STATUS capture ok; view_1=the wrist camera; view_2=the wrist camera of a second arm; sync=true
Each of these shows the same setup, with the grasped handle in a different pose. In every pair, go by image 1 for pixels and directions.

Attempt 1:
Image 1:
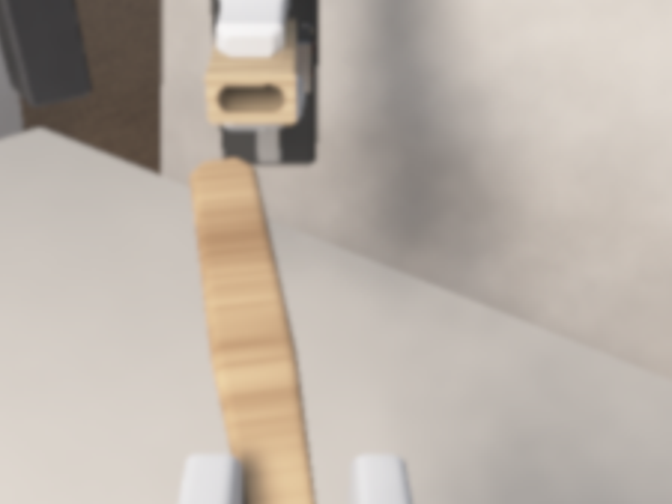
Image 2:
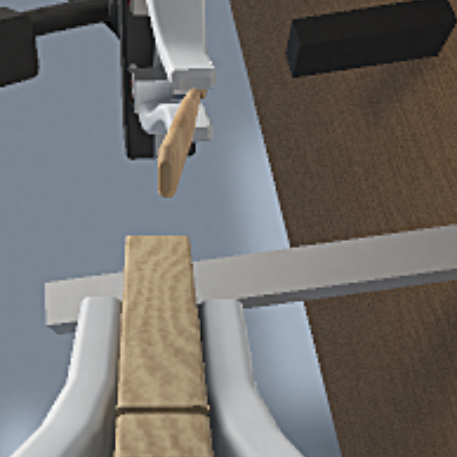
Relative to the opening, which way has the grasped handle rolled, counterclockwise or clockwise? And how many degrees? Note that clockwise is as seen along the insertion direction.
0°

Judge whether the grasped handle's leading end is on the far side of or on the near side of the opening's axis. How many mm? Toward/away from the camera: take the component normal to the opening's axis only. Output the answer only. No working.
far side, 3 mm
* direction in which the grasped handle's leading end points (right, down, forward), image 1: [-0.16, -0.75, 0.64]

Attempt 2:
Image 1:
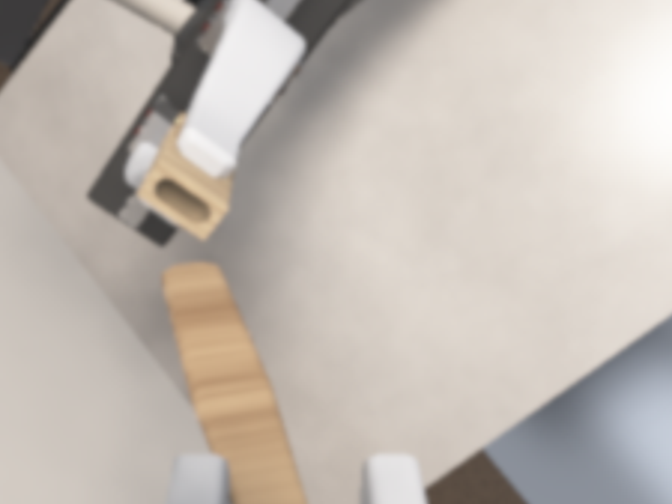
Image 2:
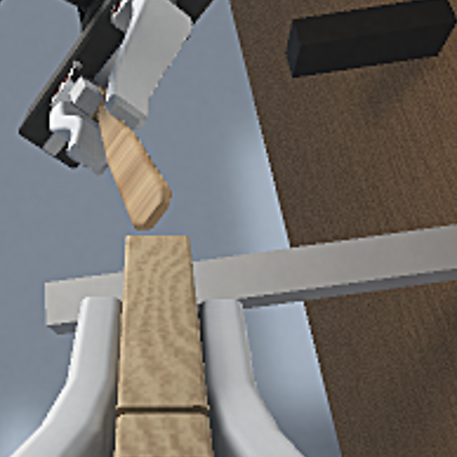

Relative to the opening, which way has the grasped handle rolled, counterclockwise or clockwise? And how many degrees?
counterclockwise, 38°

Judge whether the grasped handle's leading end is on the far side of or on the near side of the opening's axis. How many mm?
far side, 2 mm
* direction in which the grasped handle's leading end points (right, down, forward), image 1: [-0.26, -0.49, 0.83]
